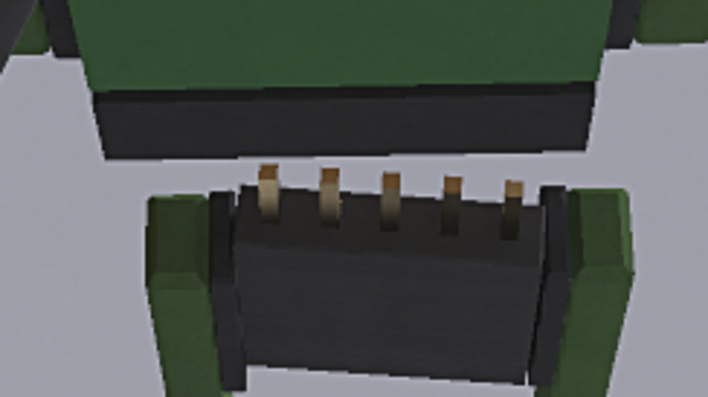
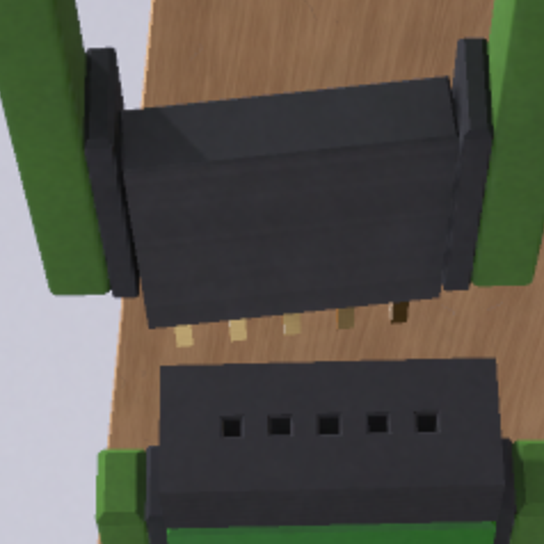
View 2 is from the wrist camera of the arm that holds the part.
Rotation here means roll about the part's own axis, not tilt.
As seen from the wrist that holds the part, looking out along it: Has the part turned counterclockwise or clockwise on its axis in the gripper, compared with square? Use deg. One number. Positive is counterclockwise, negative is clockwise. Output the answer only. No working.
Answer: 6
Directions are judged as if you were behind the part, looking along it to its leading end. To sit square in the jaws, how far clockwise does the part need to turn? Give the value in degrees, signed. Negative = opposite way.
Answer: 6
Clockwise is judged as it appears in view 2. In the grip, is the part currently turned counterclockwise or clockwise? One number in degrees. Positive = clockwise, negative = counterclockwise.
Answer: -6
